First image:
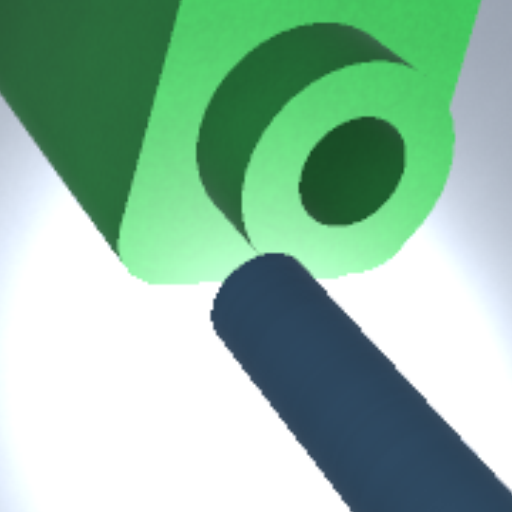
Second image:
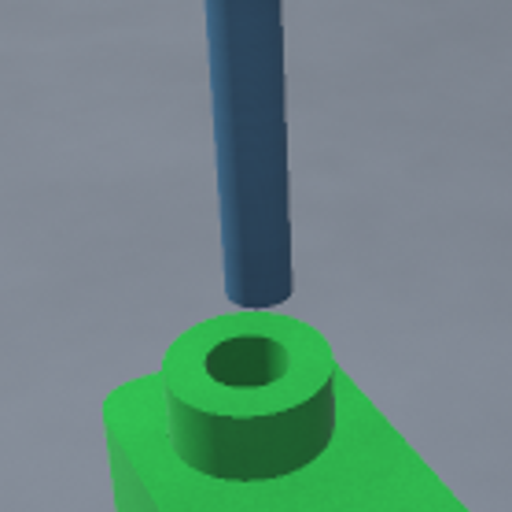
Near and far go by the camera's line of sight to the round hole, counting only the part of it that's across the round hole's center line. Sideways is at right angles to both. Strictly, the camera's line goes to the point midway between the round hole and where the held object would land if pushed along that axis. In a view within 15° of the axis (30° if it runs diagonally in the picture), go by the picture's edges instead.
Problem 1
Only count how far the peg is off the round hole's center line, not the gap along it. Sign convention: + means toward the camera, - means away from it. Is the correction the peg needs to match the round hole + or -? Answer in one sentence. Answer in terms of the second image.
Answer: The correction is +.
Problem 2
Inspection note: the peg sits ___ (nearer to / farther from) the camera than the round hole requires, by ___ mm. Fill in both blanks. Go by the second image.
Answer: Farther from, 15.8 mm
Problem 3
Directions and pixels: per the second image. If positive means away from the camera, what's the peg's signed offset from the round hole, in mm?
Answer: +15.8 mm
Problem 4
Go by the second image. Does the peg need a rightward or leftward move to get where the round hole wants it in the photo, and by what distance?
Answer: Leftward, 2.3 mm
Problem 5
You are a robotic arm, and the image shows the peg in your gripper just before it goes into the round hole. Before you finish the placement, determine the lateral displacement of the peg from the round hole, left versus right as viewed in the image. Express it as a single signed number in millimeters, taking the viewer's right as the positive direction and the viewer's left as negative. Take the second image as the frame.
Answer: +2.3 mm
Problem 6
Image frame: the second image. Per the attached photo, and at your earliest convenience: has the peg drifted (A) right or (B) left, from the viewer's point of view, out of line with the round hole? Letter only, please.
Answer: A
